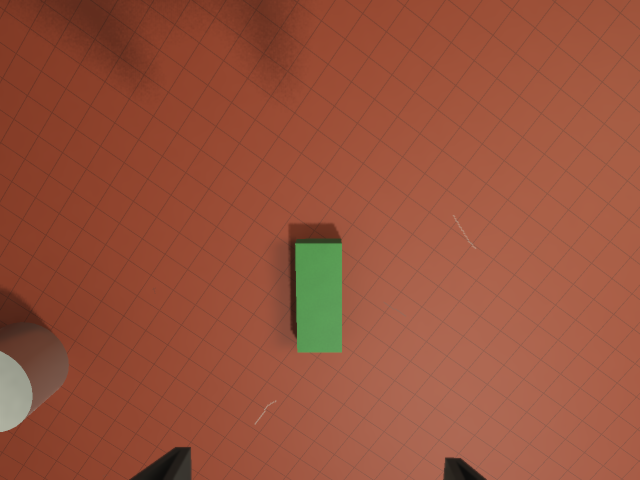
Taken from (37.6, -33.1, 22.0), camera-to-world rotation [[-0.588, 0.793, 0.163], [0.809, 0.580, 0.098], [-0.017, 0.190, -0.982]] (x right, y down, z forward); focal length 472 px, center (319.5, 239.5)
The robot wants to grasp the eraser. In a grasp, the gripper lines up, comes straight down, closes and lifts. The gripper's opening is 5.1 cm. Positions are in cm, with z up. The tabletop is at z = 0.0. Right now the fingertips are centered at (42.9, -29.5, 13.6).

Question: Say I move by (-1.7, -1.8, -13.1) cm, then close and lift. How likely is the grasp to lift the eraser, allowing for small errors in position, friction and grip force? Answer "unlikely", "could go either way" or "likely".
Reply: could go either way

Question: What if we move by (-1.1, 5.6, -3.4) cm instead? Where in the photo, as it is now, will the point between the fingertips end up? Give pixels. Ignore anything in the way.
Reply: (503, 470)

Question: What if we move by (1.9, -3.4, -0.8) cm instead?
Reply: (140, 426)
